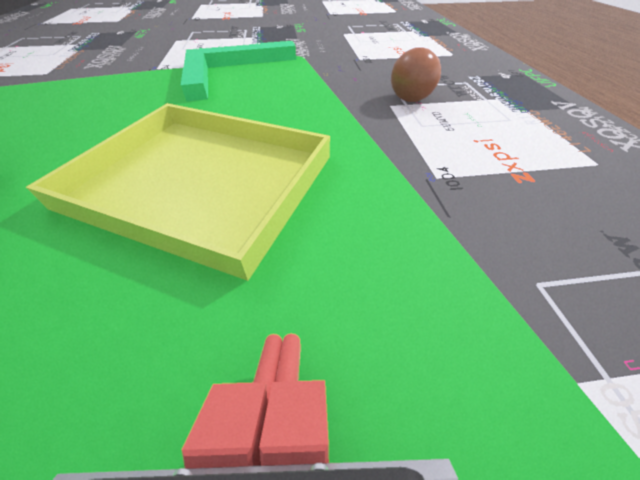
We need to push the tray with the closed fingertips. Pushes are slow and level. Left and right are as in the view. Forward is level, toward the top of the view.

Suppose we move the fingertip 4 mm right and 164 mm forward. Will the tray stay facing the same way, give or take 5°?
No
